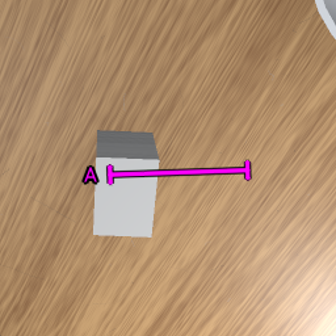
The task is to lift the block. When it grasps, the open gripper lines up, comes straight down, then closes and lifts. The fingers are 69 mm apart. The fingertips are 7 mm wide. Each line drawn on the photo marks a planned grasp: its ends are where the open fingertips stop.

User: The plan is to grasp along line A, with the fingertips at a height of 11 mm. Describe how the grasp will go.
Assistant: A finger hits the block on the way in.
